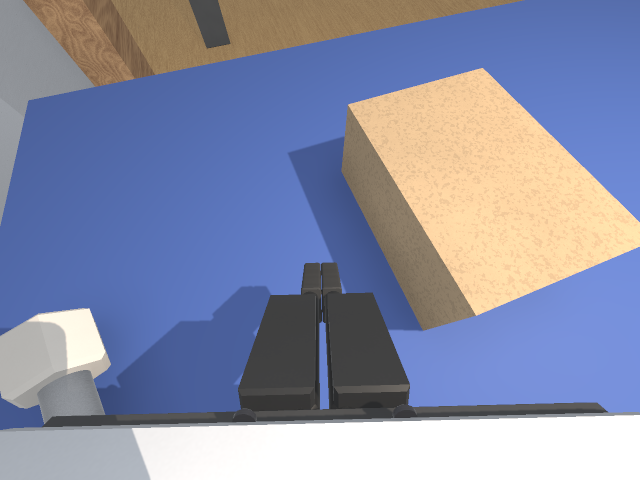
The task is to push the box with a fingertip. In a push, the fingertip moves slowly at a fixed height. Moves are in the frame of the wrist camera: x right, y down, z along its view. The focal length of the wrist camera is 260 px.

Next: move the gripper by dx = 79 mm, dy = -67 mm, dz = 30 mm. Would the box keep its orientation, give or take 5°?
No.

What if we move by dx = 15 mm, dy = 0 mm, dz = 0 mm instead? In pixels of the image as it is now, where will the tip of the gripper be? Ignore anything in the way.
(349, 277)

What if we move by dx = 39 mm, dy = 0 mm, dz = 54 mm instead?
(372, 267)

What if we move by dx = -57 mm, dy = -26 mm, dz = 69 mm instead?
(251, 232)
